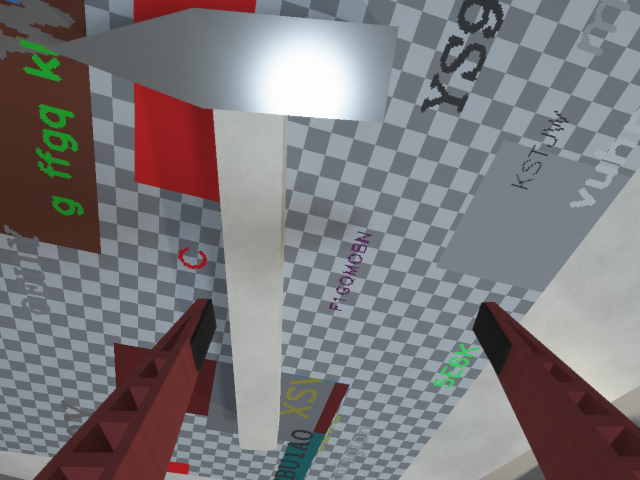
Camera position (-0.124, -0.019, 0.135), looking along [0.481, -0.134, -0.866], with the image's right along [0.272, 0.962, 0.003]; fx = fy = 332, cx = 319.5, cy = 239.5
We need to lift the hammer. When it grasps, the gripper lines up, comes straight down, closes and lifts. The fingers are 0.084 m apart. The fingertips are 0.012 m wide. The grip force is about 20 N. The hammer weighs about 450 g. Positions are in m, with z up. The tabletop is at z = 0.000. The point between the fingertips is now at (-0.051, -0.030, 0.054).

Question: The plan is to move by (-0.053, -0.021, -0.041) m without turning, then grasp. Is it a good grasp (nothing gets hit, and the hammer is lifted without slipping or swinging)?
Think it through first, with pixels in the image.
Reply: Open fingertips: (128, 136) and (363, 141)
Their height above the table: 0.013 m
Way in: clear.
The fingers overlap it by 0.006 m from their tips.
Width at the pads: 0.023 m
Once gripped, the pads press on it head-on.
Weight: about 450 g
Center of mass: (260, 108), 0.011 m horizontally from the middle of where it's gripped
The pads can hold that.
Answer: Yes.
